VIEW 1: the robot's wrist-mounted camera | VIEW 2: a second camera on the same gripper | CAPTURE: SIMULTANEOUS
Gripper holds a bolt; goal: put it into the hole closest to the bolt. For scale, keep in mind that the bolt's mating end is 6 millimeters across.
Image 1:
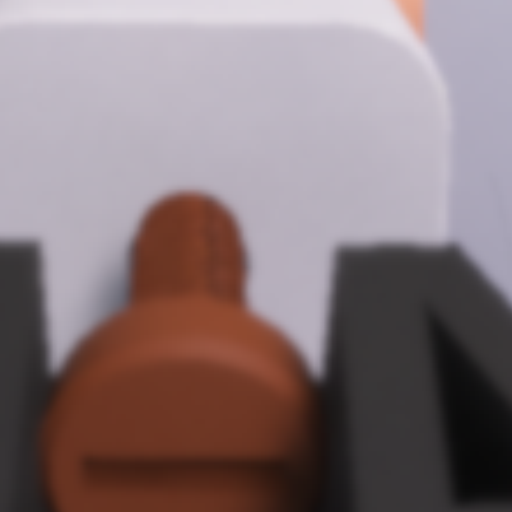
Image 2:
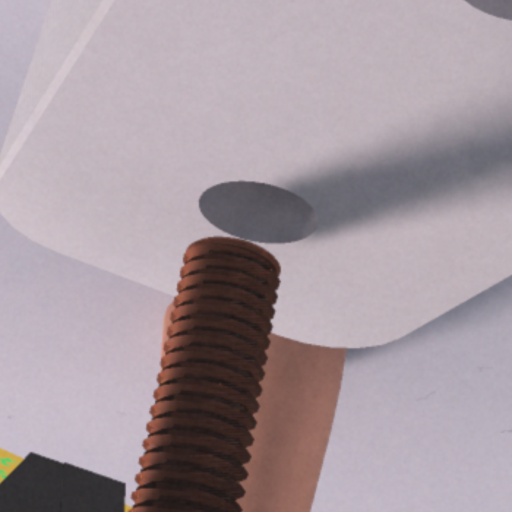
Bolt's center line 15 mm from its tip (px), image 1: [186, 346]

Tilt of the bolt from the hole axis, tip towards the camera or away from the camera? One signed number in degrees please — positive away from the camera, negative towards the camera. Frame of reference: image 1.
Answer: 0

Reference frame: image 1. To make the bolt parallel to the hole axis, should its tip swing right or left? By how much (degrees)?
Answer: 0 degrees
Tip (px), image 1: [188, 238]
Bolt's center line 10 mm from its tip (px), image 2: [202, 419]
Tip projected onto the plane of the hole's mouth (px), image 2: [239, 228]
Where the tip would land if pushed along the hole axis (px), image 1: [188, 226]
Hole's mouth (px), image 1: [187, 267]
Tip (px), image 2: [233, 259]
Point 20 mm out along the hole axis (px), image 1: [184, 422]

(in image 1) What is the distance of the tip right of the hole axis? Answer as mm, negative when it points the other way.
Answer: 0.0
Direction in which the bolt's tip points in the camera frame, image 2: [0.22, -0.80, 0.55]
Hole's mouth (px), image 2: [257, 213]

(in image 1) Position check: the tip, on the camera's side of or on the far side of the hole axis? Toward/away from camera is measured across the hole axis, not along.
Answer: Camera's side

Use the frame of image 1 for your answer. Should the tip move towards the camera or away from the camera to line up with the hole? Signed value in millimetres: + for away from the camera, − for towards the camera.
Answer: 2.5
